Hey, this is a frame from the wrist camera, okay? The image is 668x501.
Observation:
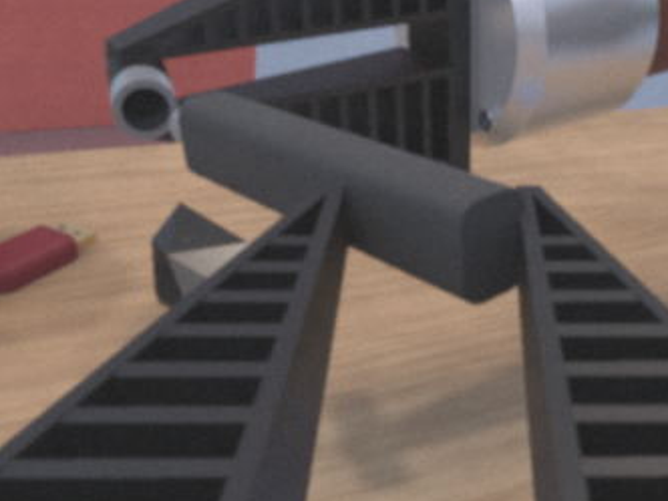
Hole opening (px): (145, 109)
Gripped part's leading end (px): (188, 124)
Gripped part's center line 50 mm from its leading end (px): (377, 200)
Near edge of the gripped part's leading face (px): (183, 105)
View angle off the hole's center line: 18°
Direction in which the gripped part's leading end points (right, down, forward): [-0.68, -0.28, 0.68]
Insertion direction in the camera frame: [-0.37, -0.42, 0.83]
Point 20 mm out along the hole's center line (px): (155, 150)
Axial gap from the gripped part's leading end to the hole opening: 8.6 mm
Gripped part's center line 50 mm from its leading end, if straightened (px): (235, 259)
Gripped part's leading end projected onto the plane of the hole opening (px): (183, 108)
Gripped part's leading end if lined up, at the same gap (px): (149, 126)

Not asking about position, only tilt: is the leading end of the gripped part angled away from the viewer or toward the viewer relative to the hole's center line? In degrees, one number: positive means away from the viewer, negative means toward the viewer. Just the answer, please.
1

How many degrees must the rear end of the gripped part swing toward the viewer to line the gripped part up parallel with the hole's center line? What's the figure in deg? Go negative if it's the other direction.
-1

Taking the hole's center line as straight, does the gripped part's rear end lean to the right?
Yes

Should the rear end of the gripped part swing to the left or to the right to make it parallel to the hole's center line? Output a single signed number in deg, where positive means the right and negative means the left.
-22

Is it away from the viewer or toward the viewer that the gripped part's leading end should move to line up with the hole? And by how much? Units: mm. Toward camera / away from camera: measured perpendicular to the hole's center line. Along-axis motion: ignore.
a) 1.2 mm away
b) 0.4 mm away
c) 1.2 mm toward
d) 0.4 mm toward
c

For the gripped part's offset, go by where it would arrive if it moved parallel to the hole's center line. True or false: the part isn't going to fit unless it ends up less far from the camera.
True

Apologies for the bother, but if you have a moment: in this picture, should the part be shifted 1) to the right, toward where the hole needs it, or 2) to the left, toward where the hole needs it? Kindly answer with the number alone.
2
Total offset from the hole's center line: 6.0 mm
